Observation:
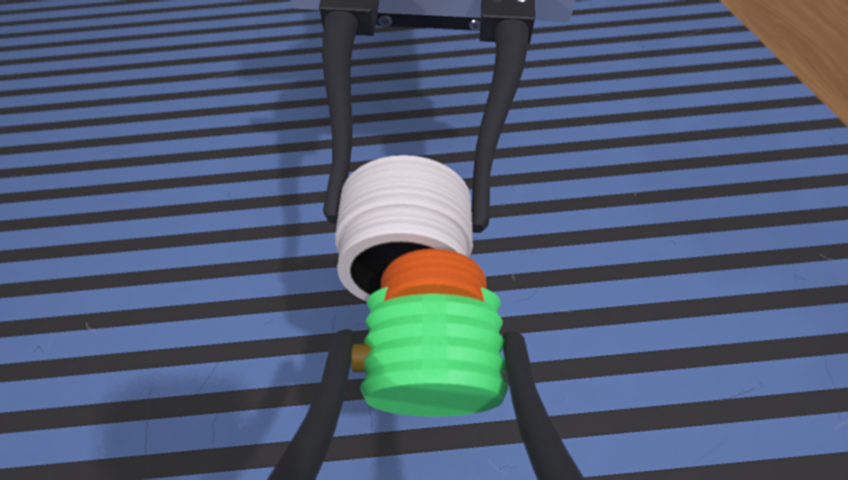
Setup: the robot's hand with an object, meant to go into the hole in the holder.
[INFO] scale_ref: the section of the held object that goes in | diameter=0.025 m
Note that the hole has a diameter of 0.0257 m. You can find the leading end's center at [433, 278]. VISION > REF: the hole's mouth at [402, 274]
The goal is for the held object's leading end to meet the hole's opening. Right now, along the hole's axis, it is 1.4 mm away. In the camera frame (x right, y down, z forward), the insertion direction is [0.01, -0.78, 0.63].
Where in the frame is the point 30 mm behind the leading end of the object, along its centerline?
[434, 397]

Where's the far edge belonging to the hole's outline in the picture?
[403, 302]

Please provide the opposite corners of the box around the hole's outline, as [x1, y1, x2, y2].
[349, 241, 455, 302]

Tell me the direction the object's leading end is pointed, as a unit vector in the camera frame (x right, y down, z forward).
[0.01, -0.78, 0.62]

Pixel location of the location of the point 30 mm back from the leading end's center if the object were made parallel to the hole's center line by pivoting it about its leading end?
[433, 397]

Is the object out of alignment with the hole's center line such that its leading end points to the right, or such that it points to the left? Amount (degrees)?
left, 0.4°

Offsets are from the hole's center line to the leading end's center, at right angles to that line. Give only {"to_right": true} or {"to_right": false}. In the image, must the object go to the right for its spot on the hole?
{"to_right": false}

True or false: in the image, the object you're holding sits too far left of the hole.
False

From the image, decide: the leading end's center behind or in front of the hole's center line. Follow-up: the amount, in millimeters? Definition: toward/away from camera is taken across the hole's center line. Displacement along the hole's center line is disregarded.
0 mm

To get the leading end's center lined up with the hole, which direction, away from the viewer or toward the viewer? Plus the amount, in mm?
0 mm

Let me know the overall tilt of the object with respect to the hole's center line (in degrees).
0.5°
